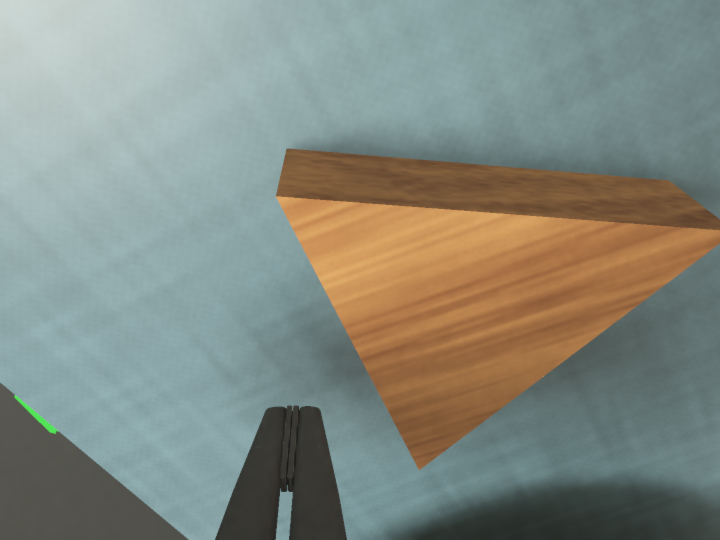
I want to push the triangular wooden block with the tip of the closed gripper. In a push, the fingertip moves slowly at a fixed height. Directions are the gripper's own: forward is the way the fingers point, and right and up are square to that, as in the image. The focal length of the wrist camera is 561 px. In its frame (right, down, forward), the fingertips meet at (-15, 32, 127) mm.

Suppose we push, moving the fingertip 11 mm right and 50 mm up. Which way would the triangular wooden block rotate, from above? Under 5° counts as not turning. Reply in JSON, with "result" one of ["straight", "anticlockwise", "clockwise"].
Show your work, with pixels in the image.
The push goes from (293, 412) to (343, 215).
In the image, it goes mostly up.
The center of mass is at (463, 284). Projected to the push's height, it's at (468, 297).
The push's line passes left of the center of mass.
Pushing up, left of the center of mass, turns it clockwise.
Answer: {"result": "clockwise"}
